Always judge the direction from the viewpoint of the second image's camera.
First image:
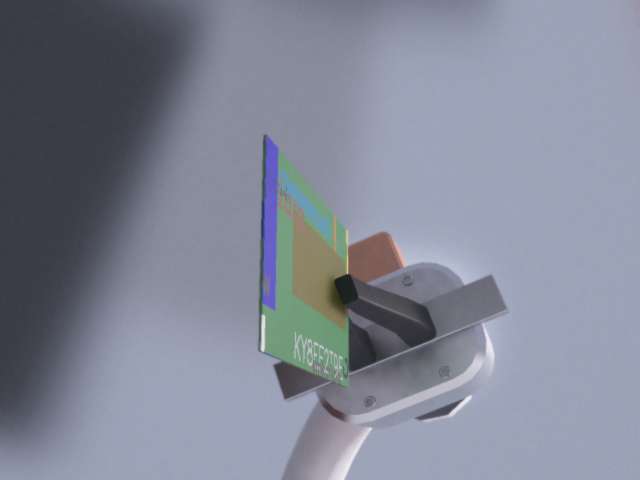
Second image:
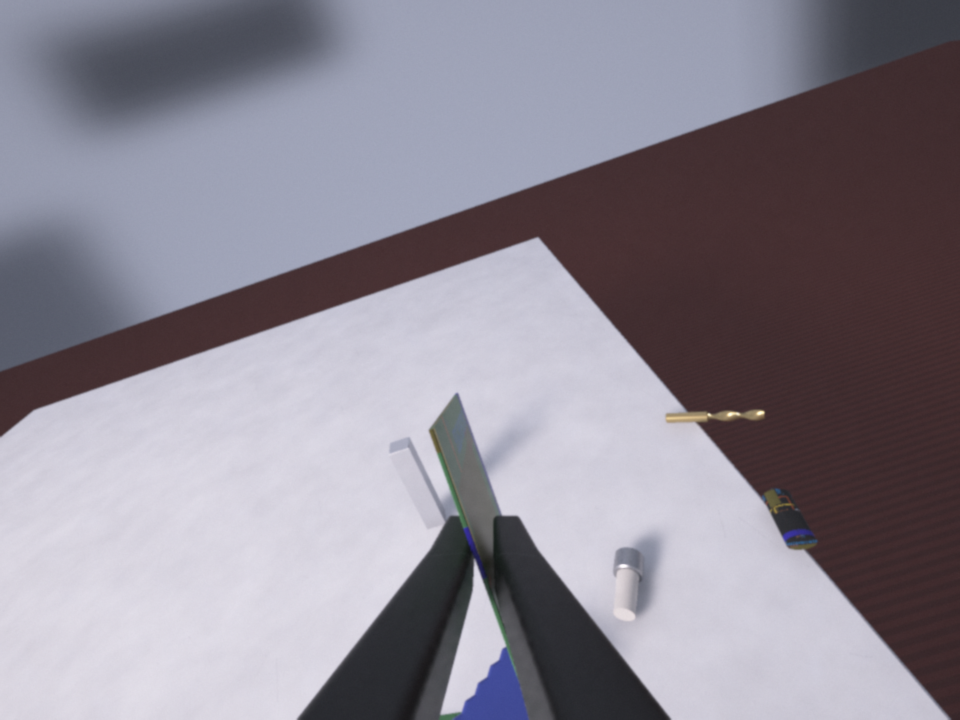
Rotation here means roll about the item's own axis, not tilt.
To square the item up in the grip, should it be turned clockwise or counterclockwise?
clockwise
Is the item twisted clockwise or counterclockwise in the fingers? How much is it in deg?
19.7 deg counterclockwise
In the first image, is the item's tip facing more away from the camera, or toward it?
toward
